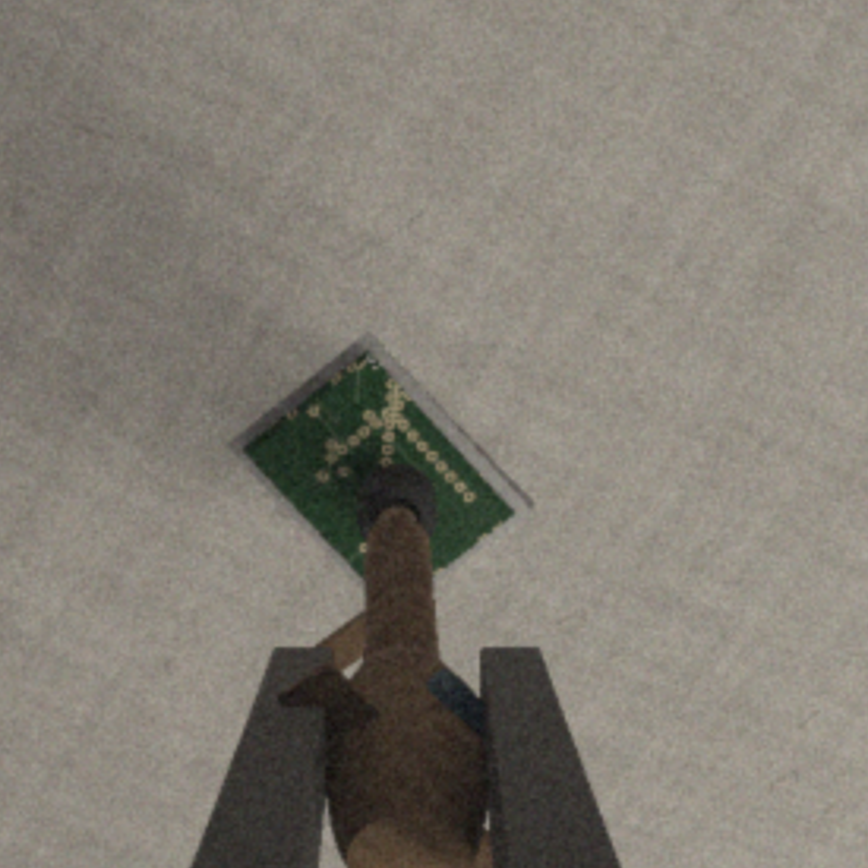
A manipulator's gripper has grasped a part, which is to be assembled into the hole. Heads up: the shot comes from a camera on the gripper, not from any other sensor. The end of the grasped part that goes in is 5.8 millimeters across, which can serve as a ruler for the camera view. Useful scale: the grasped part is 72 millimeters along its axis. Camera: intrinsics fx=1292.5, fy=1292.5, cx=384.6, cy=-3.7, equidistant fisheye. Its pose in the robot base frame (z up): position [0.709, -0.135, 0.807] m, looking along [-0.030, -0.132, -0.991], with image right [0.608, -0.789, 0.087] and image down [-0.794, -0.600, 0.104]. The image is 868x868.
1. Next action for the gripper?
Tilt the part's tail end 3° closer to the camera, pivoting on its tip. Then push it straight in.

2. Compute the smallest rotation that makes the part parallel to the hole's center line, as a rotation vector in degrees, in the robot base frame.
[-3, 2, 0]

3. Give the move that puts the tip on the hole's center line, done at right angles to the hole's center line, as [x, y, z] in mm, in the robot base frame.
[0.0, 0.0, 0.0]

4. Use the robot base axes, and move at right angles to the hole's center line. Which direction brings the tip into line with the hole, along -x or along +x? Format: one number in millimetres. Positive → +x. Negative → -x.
0.0

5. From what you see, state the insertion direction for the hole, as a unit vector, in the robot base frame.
[-0.03, -0.16, -0.99]

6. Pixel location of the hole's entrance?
(396, 519)

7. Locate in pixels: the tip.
(396, 524)

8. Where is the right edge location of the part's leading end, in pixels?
(417, 524)

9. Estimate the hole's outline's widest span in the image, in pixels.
47 px

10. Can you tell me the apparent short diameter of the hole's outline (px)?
42 px

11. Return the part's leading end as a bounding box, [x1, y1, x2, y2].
[375, 505, 417, 542]

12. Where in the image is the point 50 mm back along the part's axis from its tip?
(404, 725)

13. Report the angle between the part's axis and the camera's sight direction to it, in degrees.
25°

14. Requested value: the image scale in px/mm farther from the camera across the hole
6.5

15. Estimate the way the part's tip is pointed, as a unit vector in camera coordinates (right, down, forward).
[-0.01, -0.03, 1.00]

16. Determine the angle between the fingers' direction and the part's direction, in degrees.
3°

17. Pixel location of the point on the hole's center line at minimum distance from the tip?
(396, 524)

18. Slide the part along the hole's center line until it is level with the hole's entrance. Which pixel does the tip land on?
(396, 518)
